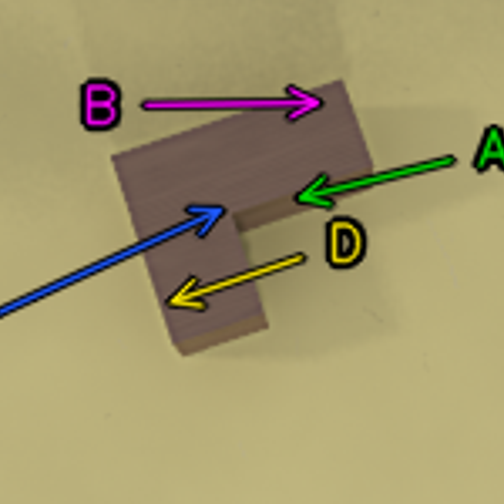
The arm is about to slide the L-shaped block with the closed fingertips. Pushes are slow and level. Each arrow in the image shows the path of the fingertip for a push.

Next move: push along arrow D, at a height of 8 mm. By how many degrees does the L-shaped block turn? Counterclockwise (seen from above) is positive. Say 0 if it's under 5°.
-36
